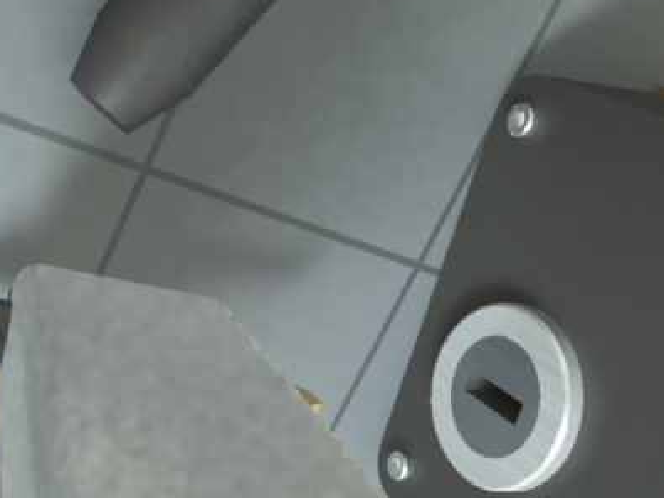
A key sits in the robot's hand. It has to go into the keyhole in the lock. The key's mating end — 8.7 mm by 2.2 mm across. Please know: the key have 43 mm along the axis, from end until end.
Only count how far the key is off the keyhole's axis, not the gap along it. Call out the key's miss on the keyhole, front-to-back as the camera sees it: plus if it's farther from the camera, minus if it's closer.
-2.9 mm

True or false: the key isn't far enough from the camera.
True

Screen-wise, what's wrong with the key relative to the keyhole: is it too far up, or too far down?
It's too far down on the screen.
